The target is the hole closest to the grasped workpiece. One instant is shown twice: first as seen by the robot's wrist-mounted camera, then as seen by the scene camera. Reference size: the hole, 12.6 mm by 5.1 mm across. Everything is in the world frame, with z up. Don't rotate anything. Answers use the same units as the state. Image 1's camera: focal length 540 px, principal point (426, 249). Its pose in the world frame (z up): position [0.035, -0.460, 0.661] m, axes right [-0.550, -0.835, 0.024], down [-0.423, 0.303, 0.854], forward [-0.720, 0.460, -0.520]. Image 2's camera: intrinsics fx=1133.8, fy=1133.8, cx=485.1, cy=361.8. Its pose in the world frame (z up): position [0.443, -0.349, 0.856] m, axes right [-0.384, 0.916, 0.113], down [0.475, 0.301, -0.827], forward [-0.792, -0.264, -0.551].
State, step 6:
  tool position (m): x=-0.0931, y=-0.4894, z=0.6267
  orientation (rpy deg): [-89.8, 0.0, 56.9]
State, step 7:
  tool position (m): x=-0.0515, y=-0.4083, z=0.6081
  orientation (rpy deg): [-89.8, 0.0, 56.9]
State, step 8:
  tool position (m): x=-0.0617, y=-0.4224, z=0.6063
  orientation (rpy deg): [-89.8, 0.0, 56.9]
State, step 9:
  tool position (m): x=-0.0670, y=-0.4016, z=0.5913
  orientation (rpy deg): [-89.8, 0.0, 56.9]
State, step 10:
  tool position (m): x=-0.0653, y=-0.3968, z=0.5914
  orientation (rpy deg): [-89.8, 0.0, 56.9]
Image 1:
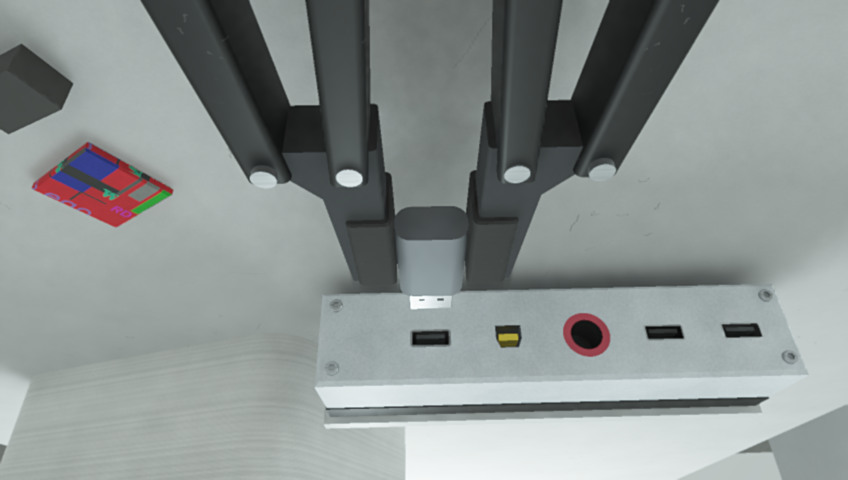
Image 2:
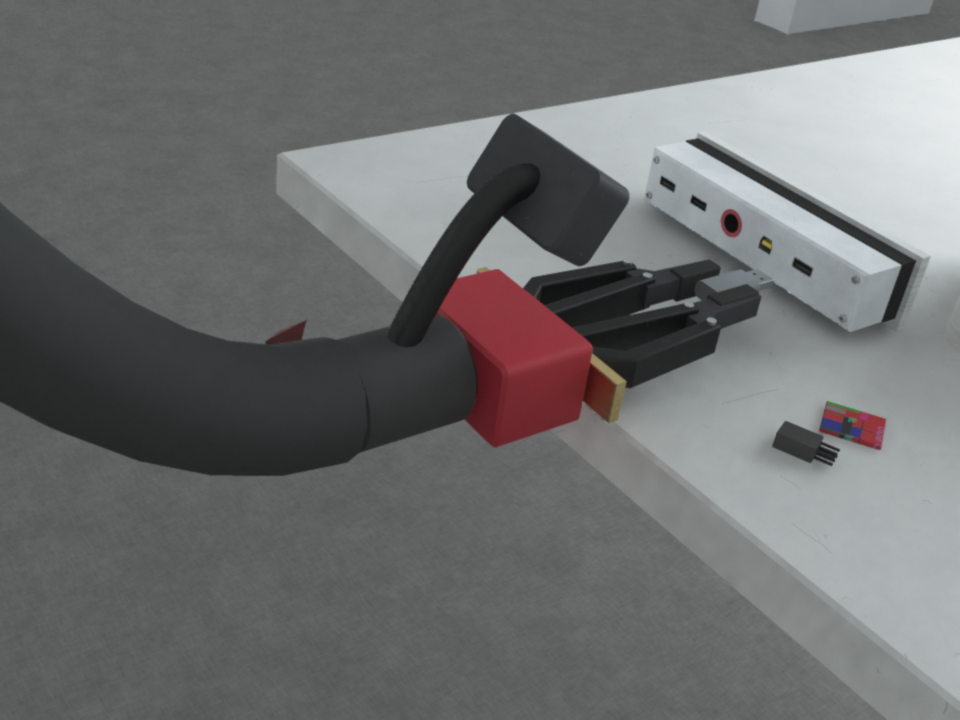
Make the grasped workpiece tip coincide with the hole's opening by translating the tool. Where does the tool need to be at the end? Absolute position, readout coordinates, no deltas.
x=-0.0887, y=-0.3815, z=0.5916

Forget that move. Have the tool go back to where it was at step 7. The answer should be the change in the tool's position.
x=0.0138, y=-0.0115, z=0.0167
